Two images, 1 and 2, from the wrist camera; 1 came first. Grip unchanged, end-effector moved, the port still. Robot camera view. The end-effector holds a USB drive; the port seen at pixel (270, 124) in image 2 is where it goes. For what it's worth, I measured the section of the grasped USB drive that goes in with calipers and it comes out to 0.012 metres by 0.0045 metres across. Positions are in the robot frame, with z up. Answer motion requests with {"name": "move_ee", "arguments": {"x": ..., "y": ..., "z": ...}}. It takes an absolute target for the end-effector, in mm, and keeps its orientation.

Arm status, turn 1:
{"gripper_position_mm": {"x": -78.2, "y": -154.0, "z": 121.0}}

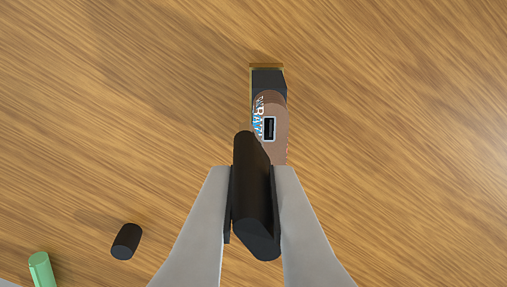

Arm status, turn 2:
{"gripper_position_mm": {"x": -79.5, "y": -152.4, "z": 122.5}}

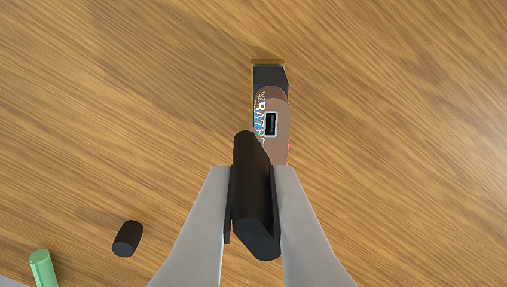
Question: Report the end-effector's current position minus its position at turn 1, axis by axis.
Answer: {"x": -1.3, "y": 1.6, "z": 1.5}

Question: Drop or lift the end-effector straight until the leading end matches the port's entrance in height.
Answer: {"name": "move_ee", "arguments": {"x": -79.5, "y": -152.4, "z": 92.7}}
